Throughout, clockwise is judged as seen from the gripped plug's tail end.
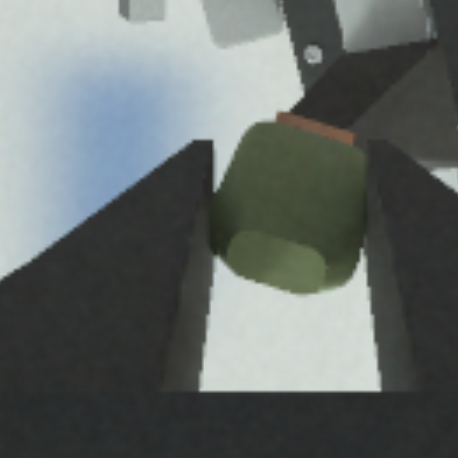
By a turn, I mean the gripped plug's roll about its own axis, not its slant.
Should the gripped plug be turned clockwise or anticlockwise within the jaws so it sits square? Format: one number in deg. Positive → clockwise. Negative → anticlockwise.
-16.0
